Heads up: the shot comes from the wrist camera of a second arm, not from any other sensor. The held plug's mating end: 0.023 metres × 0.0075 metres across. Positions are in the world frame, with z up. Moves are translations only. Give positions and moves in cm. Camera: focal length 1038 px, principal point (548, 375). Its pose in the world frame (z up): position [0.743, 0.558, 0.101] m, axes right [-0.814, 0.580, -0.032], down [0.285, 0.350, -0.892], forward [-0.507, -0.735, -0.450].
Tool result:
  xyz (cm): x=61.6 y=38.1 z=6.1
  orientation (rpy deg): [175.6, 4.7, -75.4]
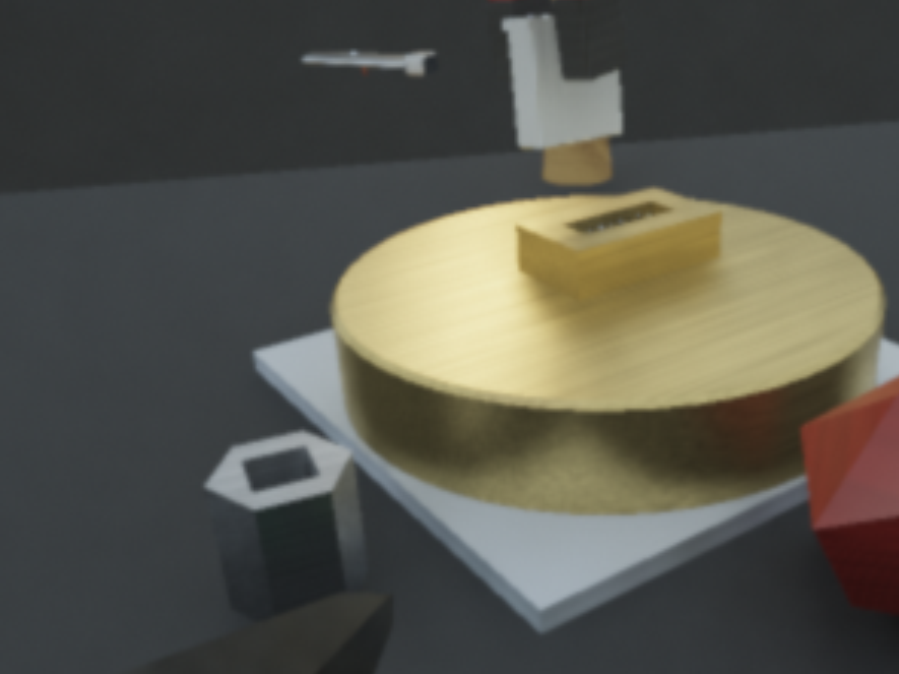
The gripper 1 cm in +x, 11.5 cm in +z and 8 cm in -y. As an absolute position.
x=62.6 y=30.1 z=17.6
